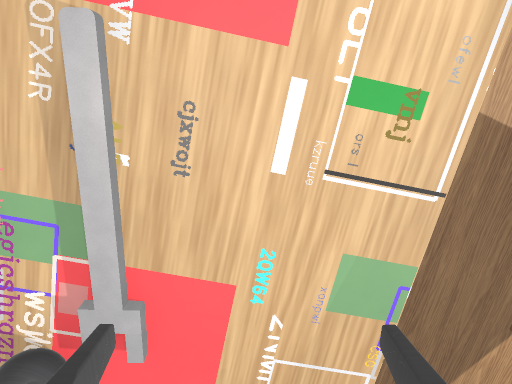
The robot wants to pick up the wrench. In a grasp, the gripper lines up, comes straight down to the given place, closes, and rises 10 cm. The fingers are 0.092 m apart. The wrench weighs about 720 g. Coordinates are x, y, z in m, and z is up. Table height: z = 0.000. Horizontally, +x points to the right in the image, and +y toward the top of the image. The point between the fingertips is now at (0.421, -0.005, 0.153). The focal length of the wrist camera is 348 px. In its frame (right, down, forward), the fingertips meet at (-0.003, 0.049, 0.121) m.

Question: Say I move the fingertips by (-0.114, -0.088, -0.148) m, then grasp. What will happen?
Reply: It swings in the fingers, since they grip too far from its center of mass.

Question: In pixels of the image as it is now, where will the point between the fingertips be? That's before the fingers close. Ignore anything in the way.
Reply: (111, 301)

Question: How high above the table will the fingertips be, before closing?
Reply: 0.005 m
